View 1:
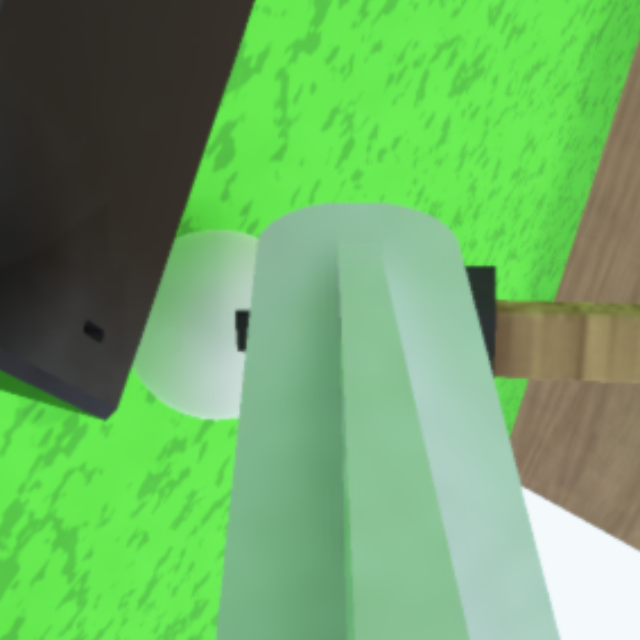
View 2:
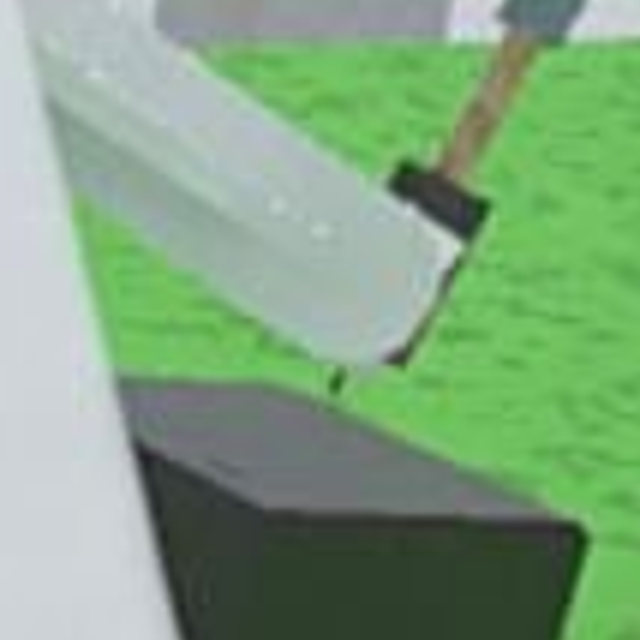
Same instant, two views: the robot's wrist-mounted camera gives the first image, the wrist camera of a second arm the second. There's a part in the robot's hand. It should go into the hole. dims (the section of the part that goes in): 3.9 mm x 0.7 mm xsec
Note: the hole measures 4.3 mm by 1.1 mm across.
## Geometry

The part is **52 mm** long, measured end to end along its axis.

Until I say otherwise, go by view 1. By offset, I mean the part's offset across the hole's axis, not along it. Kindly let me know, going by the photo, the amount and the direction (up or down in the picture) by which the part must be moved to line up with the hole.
Down, 3.1 mm
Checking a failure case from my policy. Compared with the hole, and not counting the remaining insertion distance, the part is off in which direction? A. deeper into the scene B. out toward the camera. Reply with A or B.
A
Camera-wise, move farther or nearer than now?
Nearer
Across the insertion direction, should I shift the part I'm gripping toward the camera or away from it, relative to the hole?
I should shift it toward the camera.
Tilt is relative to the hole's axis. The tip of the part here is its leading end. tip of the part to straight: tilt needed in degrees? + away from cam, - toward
+6°
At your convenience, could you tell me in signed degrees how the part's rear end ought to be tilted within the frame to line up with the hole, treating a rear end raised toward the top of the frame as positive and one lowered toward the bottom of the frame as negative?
-13°
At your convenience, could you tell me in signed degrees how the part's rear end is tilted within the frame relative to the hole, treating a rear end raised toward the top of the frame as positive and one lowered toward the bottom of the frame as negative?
+13°
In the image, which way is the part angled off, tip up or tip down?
Tip down
